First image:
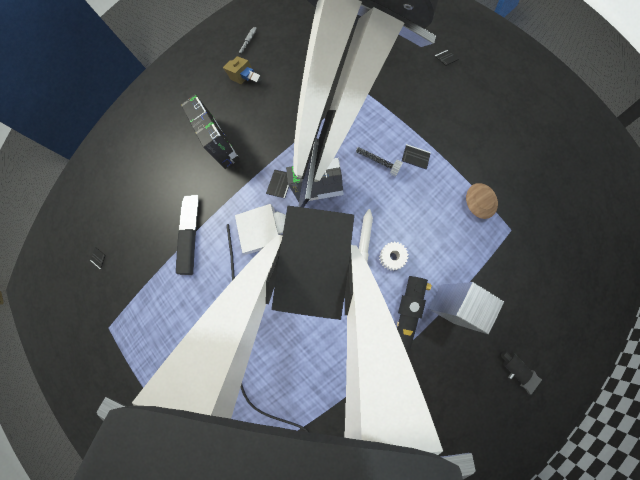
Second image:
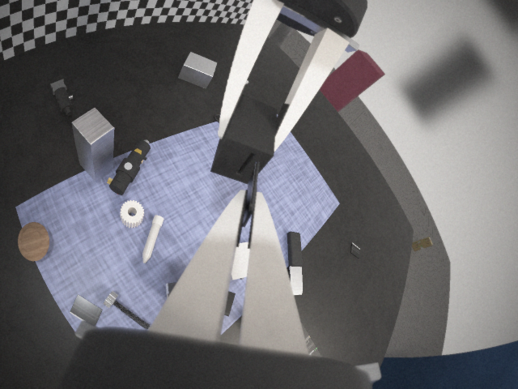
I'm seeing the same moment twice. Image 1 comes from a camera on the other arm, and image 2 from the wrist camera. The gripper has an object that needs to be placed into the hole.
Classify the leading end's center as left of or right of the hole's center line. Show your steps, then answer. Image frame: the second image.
Leading end at [253, 172], hole at [245, 164]
Gap along the axis ≈ 5.3 mm
Pushed straight in, it lands at [254, 166]
Its miss has a component of 9.4 px right
Scale that way ≈ 1.57 px/mm
Offset = 9.4 / 1.57 = 6.0 mm
Final answer: Right

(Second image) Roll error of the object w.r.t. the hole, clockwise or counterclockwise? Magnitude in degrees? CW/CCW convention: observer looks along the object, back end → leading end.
Counterclockwise, 12 deg

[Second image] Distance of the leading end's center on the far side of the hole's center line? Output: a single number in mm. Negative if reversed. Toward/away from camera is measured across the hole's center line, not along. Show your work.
The second image: leading end at [253, 172], hole at [245, 164]
The first image: leading end at [303, 205], hole at [313, 217]
Let g be the gap along the axis, d the offset away from the second image's camera, and s the offset to the right in the second image
s ≈ 6.0 mm
In the second image it looks 4.2 mm out along the axis: 0.79 g + 0.61 d - 0.02 s = 4.2
In the first image it looks 5.4 mm out along the axis: 0.97 g - 0.22 d + 0.06 s = 5.4
Solving: g = 5.3 mm, d = 0.3 mm
Final answer: 0.3

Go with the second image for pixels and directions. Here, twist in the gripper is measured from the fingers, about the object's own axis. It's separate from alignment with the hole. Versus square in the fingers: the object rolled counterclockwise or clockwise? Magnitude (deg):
Clockwise, 8 deg

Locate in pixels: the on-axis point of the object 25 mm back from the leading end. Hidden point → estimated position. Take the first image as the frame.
[310, 160]

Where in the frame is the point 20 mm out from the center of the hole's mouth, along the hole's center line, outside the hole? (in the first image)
[318, 180]

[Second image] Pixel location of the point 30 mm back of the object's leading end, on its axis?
[247, 216]

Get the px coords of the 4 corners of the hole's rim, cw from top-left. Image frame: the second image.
[251, 153], [254, 154], [240, 174], [236, 173]

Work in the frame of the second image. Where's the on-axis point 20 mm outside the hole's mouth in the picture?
[240, 191]

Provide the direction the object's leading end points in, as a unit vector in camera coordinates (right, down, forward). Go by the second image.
[0.11, -0.85, 0.52]

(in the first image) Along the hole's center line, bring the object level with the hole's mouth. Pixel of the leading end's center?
[301, 215]
